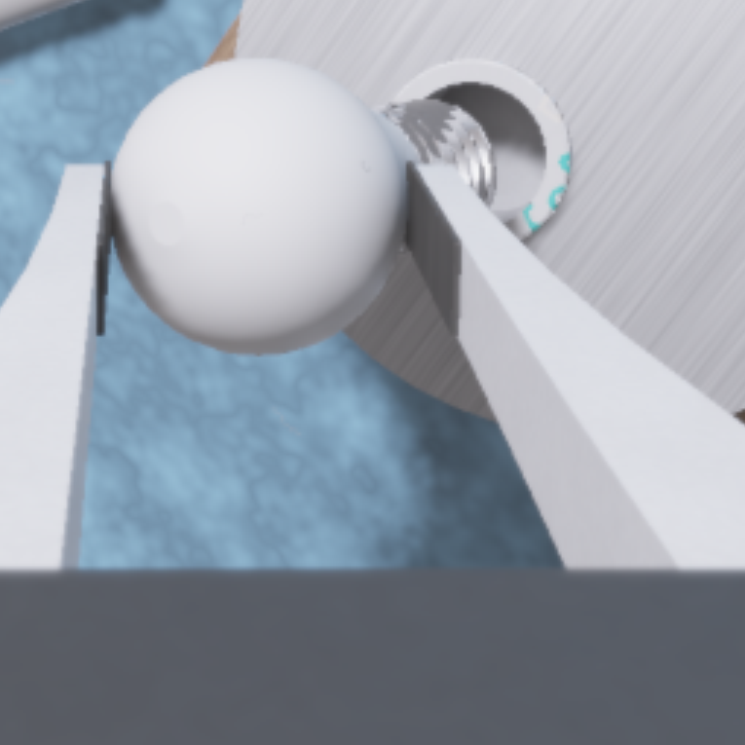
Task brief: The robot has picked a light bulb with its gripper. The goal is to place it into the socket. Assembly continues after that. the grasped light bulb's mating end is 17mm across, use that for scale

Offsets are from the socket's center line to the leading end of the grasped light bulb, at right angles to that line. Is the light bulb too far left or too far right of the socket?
left

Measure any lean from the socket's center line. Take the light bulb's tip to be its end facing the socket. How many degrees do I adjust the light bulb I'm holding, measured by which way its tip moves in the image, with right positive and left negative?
-18°

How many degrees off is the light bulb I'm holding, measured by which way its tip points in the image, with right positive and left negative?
18°

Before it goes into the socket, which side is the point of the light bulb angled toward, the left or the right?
It's angled toward the right.
